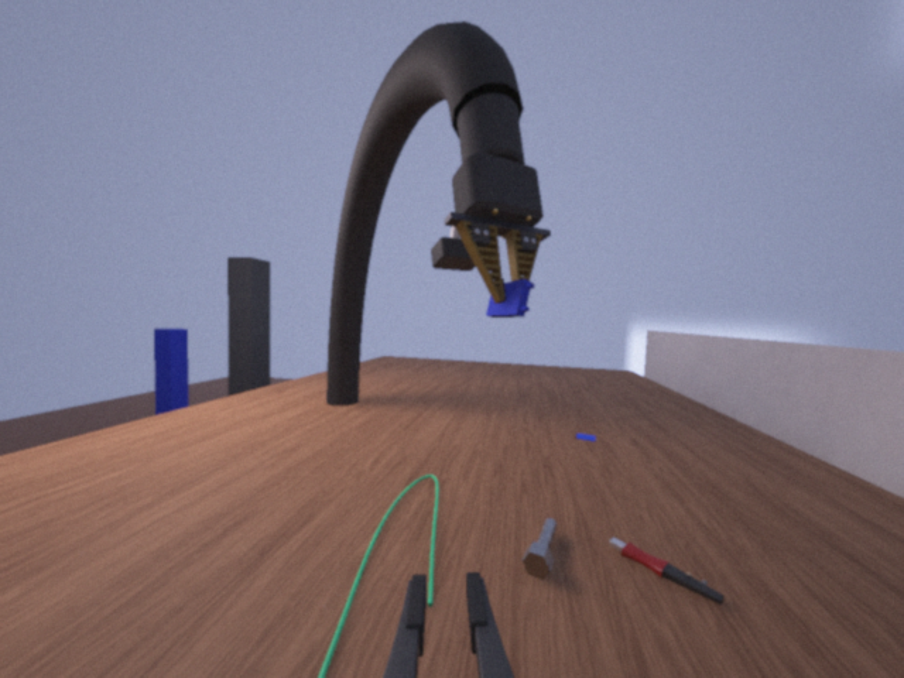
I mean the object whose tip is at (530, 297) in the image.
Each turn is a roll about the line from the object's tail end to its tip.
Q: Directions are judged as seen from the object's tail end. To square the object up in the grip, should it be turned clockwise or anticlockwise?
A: Clockwise
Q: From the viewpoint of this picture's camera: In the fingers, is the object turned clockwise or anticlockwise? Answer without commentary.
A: Clockwise
